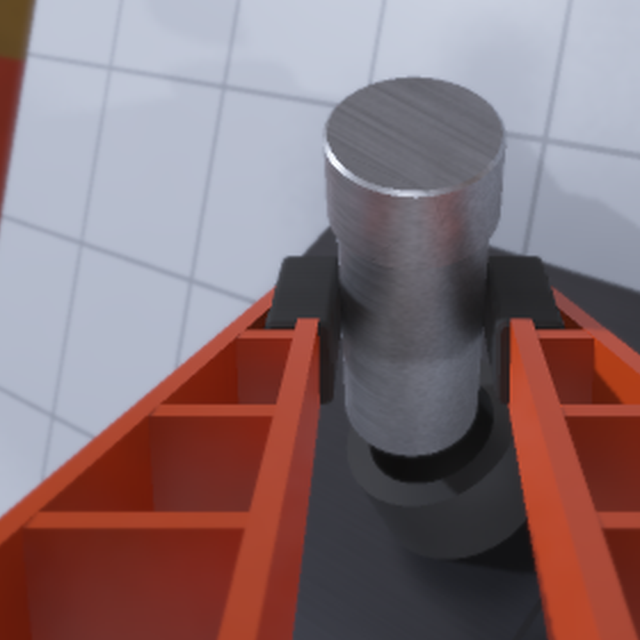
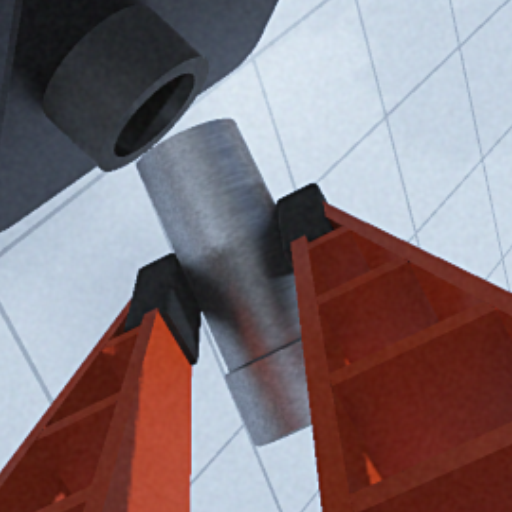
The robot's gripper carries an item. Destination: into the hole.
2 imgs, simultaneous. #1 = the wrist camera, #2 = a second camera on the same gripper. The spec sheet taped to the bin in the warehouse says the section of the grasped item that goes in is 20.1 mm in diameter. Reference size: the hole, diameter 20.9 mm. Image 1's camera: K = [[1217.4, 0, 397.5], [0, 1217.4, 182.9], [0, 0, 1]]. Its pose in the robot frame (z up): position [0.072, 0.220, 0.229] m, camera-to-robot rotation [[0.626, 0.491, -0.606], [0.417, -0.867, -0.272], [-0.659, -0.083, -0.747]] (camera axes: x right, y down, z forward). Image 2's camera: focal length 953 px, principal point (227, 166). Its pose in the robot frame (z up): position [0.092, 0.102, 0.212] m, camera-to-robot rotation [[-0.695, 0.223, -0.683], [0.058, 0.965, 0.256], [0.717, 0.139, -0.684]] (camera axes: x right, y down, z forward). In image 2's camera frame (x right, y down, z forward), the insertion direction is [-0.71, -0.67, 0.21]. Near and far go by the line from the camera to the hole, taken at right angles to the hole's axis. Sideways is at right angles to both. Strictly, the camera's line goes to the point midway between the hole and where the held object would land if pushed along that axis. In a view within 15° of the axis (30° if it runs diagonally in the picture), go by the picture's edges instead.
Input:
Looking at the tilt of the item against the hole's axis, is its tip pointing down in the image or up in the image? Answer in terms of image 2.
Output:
up
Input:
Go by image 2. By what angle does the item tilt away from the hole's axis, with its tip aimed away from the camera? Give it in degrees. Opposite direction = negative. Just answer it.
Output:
1
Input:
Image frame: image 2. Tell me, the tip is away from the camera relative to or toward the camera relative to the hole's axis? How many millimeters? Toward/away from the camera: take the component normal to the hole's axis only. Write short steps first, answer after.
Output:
Image 2: tip at (186, 145), hole at (155, 115)
Image 1: tip at (411, 400), hole at (430, 426)
Let g be the gap along the axis, d the offset away from image 2's camera, and s the offset downward in image 2
s ≈ 0.0 mm
In image 2 it looks 7.9 mm out along the axis: 0.96 g + 0.29 d = 7.9
In image 1 it looks 4.9 mm out along the axis: 0.67 g + 0.66 d - 0.33 s = 4.9
Solving: g = 8.6 mm, d = -1.3 mm
Answer: toward, 1.3 mm
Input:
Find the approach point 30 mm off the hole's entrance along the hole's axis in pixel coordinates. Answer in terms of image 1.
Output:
(360, 302)
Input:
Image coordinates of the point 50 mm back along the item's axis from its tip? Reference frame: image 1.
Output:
(414, 154)
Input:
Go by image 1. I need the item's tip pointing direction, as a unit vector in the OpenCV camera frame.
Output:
[0.00, 0.73, 0.68]
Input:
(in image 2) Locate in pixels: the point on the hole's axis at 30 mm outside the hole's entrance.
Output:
(270, 225)
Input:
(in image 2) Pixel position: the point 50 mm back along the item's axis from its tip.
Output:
(305, 398)
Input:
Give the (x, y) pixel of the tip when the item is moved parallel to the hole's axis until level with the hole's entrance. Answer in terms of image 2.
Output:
(153, 114)
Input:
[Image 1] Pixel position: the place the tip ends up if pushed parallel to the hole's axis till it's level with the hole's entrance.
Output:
(430, 433)
